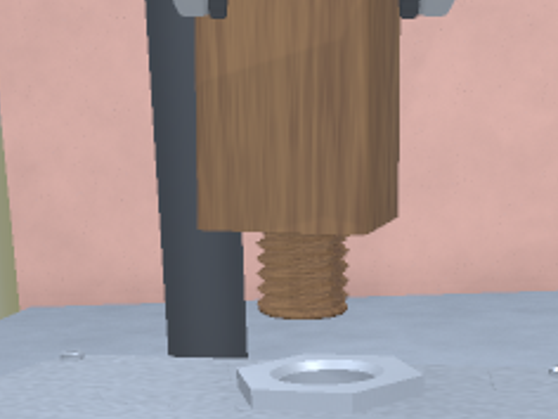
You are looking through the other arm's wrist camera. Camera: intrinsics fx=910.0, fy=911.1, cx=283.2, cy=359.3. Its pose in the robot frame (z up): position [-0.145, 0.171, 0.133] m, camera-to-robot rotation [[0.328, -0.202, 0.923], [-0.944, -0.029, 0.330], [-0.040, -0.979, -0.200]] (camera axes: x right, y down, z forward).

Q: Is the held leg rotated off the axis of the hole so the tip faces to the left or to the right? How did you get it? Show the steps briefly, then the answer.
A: Tip at (302, 310)
30 mm back along its center line: (302, 130)
If it were straight, that would be at (296, 130)
The difference has a component of 6.4 px to the right
At about 6.09 px/mm, that's 6.4 / 6.09 = 1.1 mm
Its upper end leans asin(1.1 / 30) = 2° that way, so its tip points to the left
Answer: left

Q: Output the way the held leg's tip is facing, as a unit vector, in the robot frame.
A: [0.05, 0.05, -1.00]

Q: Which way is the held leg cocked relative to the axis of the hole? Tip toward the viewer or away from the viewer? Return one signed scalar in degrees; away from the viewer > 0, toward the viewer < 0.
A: 4

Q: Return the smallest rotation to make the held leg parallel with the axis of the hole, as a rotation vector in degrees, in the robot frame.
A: [-3, 3, 0]

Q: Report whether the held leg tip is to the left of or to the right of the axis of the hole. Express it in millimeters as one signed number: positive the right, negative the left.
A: -3.8

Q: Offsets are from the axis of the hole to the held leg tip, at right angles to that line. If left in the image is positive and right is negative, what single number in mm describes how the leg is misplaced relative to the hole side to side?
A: +3.8 mm

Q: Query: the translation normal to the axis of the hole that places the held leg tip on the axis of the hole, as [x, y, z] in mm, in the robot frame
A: [2.5, -3.2, 0.0]

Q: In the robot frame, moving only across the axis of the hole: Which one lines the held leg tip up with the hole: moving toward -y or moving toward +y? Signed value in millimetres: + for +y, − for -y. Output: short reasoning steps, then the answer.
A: Move to the right ≈ 3.8 mm, along [0.30, -0.95, 0.00]
Move away from the viewer ≈ 1.4 mm, along [0.95, 0.30, 0.00]
y: 3.8 × -0.95 + 1.4 × 0.3 = -3.2 mm
Answer: -3.2

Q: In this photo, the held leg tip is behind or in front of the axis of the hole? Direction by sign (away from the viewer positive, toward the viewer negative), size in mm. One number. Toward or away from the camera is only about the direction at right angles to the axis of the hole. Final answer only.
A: -1.4
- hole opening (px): (327, 371)
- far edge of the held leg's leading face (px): (303, 302)
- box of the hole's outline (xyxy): [278, 361, 375, 382]
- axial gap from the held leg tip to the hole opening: 11.1 mm
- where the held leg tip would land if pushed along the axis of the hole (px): (305, 373)
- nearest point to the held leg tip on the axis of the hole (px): (325, 308)
